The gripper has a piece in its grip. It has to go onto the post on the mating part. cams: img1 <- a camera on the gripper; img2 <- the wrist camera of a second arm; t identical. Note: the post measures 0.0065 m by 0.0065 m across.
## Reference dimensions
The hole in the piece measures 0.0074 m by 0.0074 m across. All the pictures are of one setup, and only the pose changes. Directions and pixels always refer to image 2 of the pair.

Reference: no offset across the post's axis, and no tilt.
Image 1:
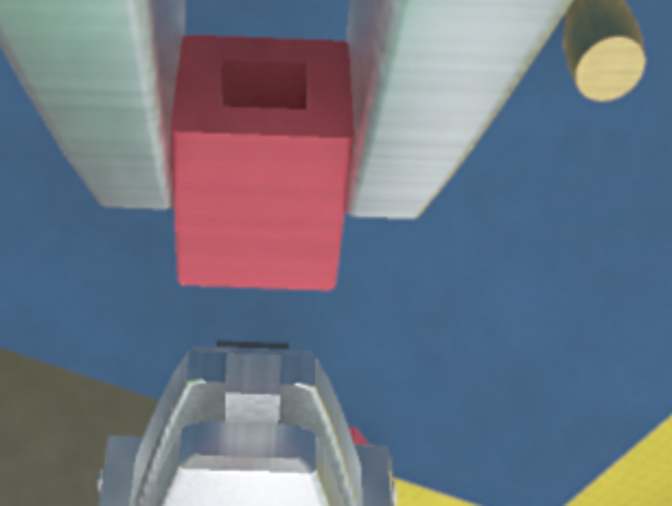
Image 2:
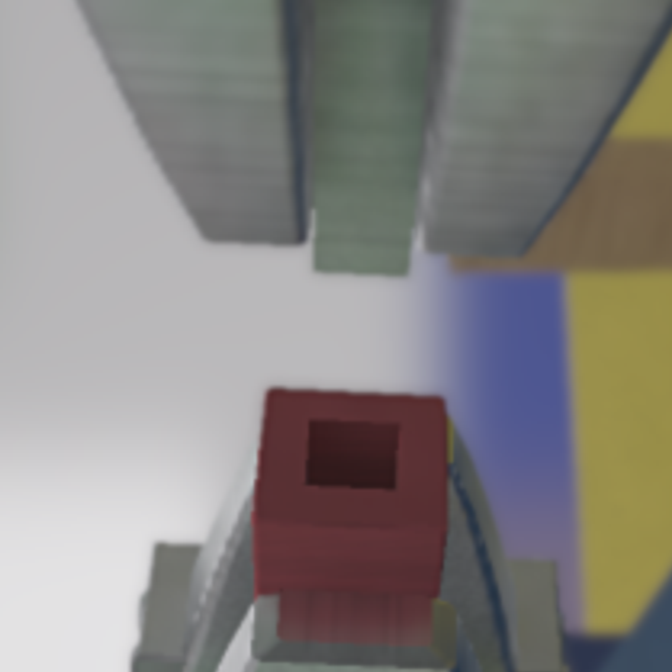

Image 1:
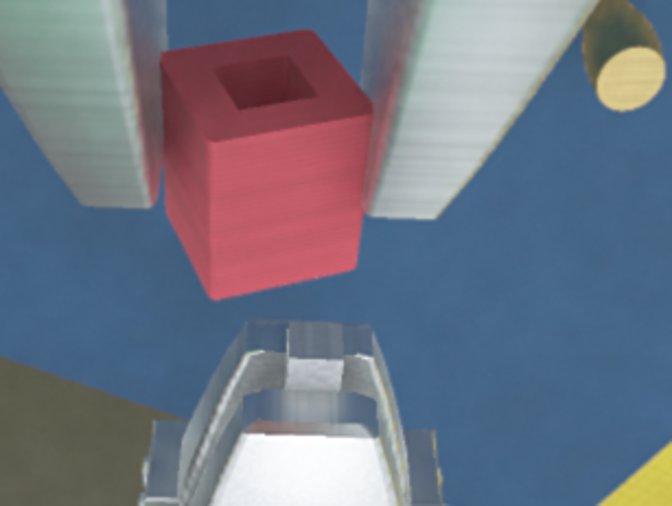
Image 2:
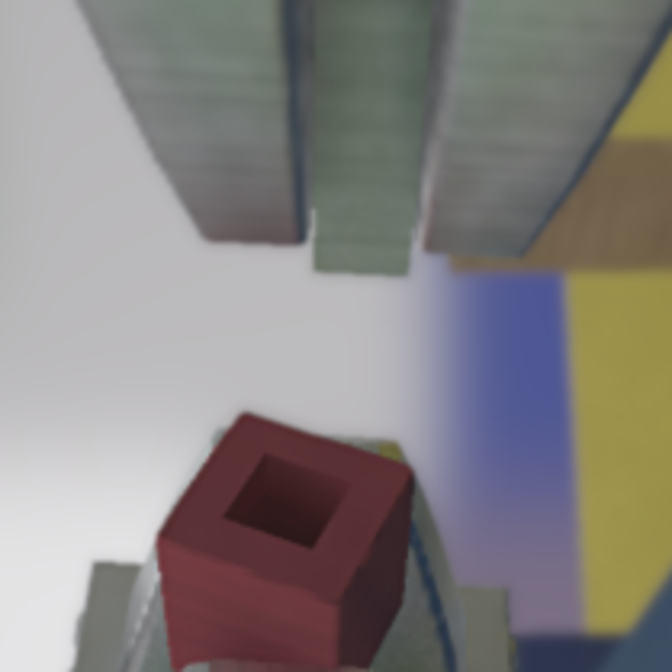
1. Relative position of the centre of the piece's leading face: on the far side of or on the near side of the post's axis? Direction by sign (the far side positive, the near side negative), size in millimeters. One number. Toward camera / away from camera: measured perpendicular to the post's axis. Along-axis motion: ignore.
-7.2
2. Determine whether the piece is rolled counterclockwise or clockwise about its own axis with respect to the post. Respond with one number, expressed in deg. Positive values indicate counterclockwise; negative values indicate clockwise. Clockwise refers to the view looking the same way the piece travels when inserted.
21.6
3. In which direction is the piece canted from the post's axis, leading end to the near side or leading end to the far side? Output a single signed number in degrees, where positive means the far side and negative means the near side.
0.0
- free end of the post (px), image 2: [362, 245]
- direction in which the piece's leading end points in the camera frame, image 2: [0.05, -0.57, -0.82]

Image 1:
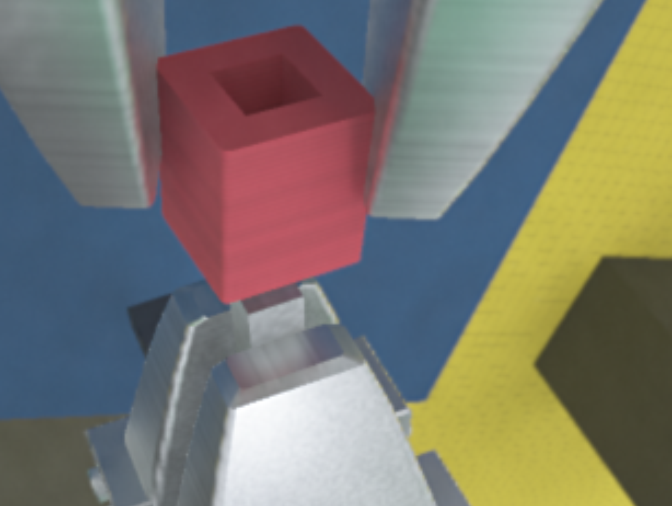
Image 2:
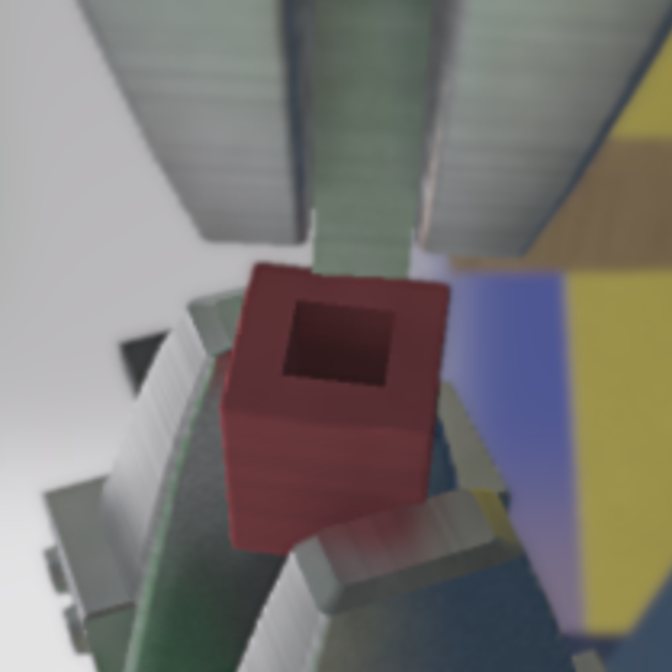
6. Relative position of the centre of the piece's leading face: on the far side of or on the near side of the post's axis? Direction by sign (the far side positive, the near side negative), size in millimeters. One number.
-0.7
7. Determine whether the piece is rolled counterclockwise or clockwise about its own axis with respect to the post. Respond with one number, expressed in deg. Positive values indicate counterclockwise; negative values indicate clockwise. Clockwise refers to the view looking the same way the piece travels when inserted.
5.2
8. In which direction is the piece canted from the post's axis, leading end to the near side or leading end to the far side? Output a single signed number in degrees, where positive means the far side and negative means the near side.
-5.6
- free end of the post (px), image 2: [362, 245]
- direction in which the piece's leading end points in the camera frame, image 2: [0.04, -0.49, -0.87]

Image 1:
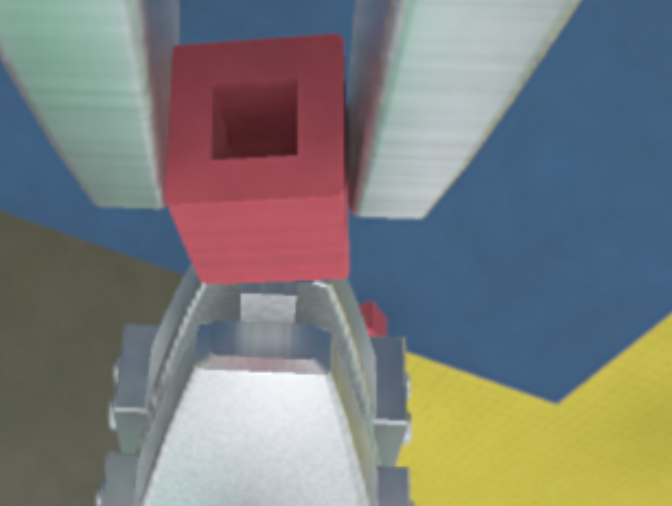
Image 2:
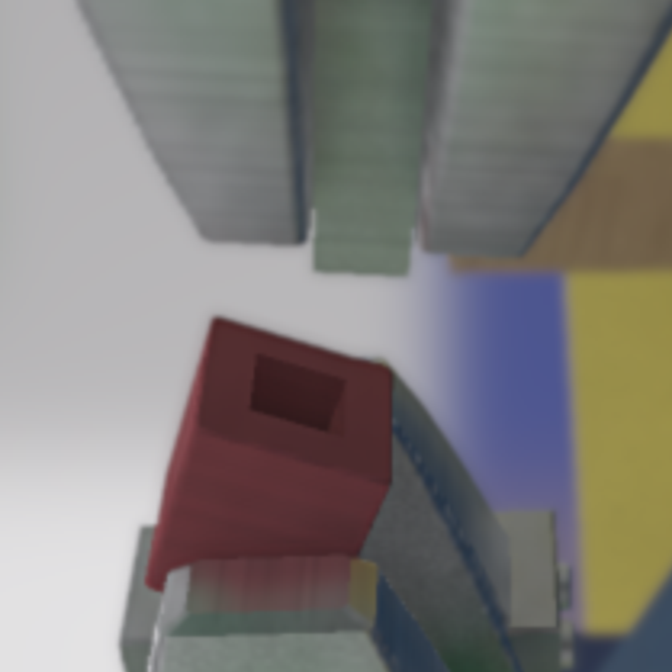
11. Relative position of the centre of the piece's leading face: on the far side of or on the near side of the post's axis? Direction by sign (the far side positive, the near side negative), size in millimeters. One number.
0.2
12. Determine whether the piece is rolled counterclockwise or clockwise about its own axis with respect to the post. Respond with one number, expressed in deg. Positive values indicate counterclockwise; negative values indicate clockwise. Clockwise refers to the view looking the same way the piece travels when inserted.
0.9
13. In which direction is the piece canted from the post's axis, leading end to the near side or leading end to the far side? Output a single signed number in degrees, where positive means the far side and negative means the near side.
7.3
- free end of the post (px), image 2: [362, 245]
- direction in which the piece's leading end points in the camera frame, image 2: [0.33, -0.64, -0.70]

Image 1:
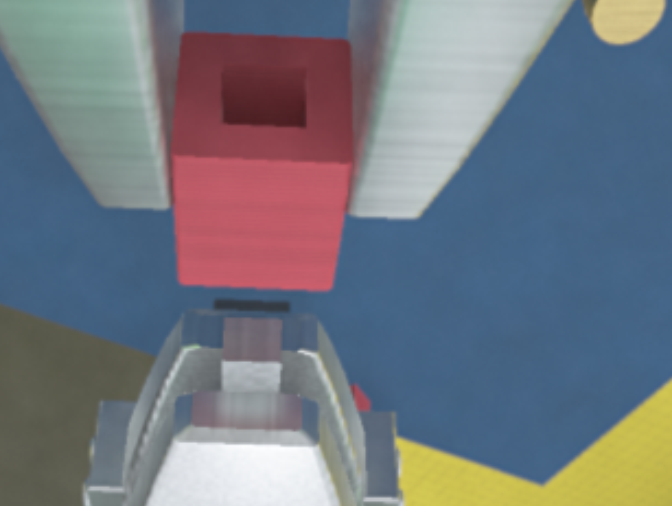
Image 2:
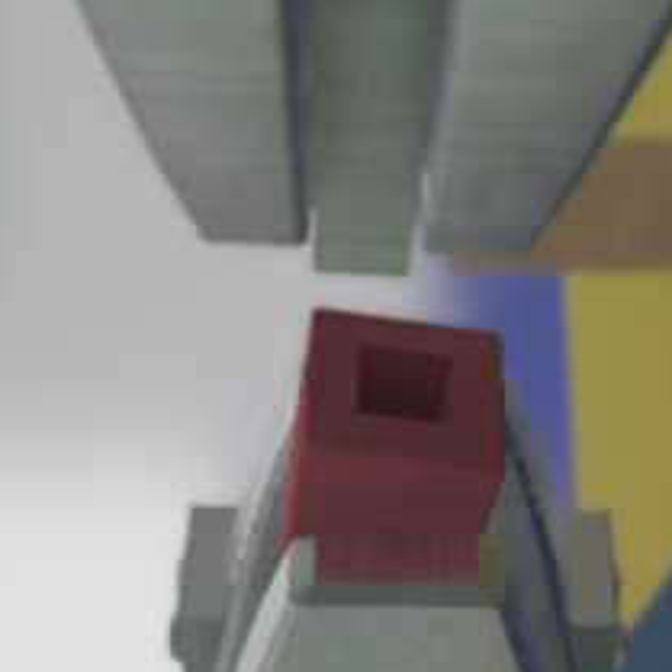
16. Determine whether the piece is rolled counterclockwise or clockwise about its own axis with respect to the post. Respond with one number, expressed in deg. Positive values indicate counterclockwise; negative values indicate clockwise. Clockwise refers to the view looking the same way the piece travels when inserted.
0.3
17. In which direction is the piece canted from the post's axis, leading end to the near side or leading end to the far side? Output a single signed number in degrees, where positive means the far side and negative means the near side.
-0.4
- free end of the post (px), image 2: [362, 245]
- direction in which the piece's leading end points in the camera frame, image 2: [0.16, -0.56, -0.82]

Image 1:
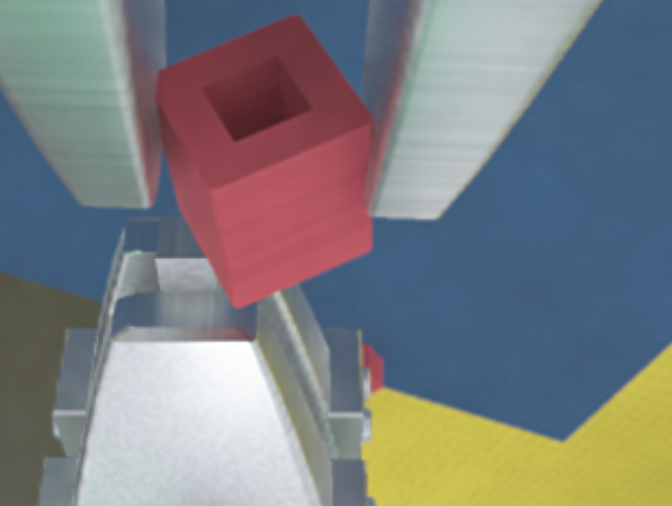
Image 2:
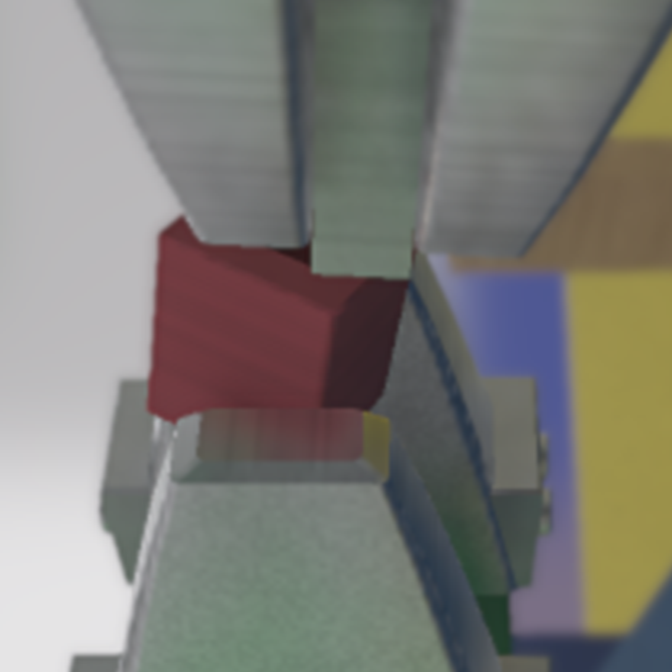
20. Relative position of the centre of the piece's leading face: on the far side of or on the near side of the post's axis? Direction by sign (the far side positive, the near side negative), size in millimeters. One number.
9.9
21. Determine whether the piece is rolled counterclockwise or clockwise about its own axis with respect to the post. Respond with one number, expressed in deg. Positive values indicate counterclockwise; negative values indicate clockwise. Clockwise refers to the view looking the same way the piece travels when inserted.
25.3
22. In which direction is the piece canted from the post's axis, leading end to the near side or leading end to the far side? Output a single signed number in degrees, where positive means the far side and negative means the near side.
4.6
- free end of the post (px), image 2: [362, 245]
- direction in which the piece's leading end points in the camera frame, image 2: [0.17, -0.63, -0.76]
